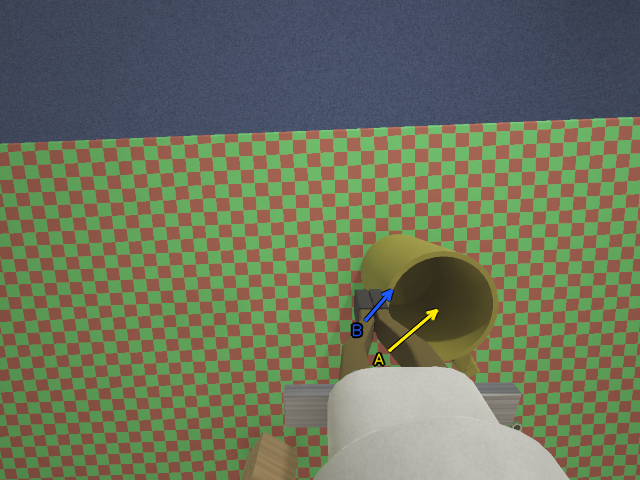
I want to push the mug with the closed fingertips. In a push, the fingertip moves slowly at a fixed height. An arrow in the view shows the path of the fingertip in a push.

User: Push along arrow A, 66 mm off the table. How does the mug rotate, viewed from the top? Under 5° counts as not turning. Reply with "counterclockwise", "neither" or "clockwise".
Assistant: counterclockwise
